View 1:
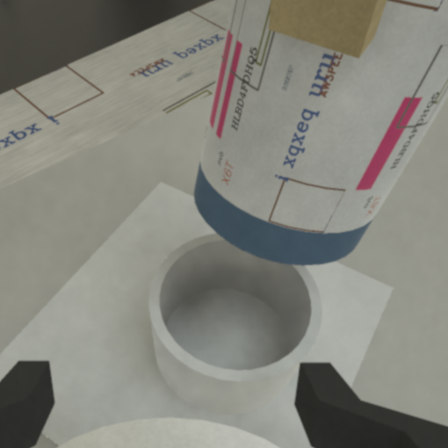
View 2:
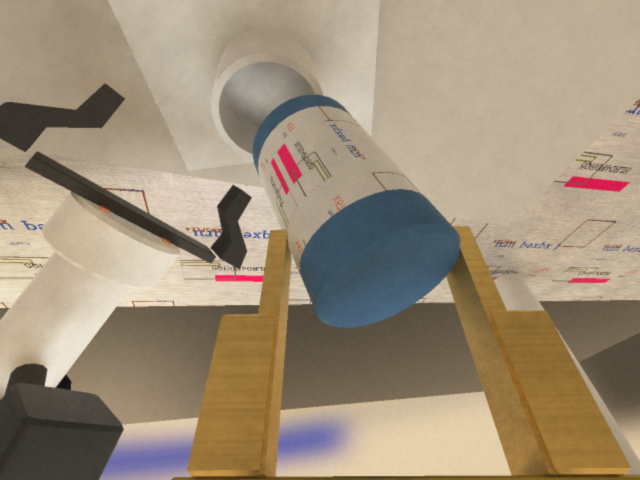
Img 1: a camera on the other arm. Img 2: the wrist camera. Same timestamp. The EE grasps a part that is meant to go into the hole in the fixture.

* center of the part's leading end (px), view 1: [275, 210]
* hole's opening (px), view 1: [235, 298]
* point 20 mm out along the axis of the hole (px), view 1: [240, 270]
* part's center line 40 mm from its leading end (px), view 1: [321, 92]
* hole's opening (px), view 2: [270, 115]
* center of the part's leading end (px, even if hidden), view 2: [304, 146]
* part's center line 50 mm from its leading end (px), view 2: [341, 205]
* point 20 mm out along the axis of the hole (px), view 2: [271, 132]
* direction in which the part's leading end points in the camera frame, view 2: [-0.36, -0.71, 0.61]
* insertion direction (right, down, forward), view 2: [-0.13, -0.75, 0.65]
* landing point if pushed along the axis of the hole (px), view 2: [298, 115]
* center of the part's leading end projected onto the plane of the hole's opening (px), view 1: [259, 270]
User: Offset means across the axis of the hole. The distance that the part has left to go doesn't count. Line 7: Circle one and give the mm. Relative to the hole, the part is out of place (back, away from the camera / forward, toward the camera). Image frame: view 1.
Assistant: Back, away from the camera, 16 mm
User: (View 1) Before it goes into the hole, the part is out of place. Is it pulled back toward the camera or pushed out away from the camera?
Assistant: Pushed out
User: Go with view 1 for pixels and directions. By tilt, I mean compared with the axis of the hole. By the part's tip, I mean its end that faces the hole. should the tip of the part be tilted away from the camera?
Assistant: yes
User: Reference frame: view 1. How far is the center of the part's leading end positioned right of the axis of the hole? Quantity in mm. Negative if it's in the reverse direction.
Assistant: 7
